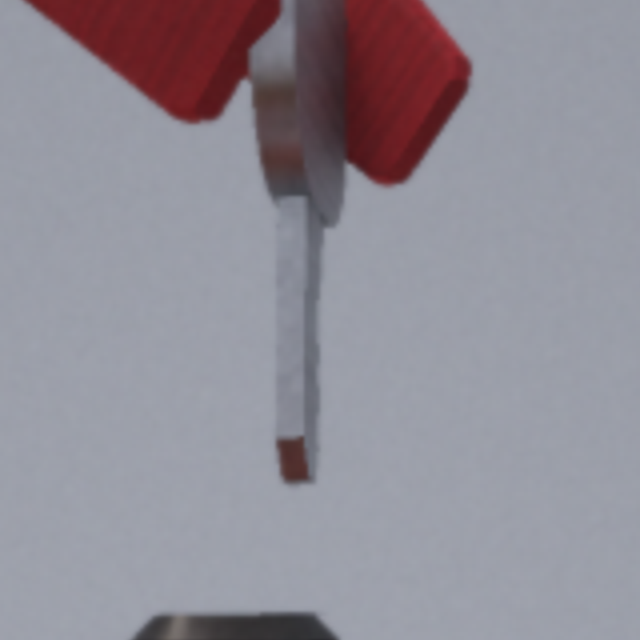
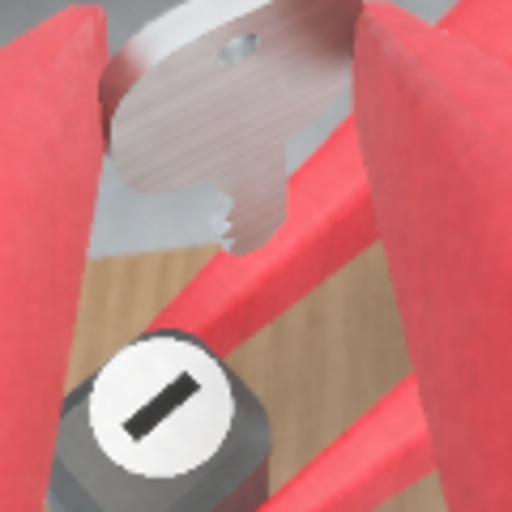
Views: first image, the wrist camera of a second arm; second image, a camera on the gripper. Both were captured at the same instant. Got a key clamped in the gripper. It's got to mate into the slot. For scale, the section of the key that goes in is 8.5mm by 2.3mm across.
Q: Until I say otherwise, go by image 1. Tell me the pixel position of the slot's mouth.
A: [247, 614]
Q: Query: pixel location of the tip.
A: [298, 483]
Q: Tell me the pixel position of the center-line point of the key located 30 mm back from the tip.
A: [303, 98]
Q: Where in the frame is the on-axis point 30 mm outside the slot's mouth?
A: [244, 274]
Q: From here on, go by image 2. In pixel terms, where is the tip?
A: [247, 243]
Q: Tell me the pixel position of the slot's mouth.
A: [161, 406]
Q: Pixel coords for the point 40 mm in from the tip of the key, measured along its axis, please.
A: [228, 37]
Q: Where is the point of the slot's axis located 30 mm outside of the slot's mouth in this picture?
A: [146, 286]
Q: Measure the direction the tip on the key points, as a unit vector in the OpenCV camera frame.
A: [0.05, 0.54, 0.84]
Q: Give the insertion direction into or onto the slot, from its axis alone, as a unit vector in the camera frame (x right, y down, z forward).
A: [0.02, 0.55, 0.84]
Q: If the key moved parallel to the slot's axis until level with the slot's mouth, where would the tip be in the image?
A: [247, 284]
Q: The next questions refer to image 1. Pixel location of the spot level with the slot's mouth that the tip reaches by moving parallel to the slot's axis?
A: [299, 612]
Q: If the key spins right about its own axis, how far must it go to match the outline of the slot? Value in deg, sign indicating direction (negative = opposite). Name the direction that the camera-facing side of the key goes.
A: 13
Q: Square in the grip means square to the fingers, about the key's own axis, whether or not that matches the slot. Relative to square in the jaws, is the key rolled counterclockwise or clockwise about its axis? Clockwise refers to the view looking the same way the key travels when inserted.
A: Counterclockwise
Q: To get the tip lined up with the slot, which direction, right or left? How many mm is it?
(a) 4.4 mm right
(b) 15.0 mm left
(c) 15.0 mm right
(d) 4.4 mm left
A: d
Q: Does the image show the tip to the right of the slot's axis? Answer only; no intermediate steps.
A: Yes
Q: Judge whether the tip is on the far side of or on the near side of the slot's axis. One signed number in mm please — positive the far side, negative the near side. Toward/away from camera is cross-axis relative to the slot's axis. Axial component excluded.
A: -15.4
